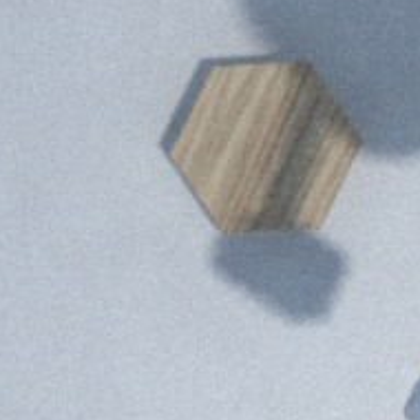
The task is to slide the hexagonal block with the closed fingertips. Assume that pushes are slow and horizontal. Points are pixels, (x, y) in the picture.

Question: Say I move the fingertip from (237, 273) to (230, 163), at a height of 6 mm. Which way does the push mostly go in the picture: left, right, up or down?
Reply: up

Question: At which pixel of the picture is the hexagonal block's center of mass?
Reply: (266, 148)

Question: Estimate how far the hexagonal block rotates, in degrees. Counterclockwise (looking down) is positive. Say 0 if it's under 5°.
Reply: -29
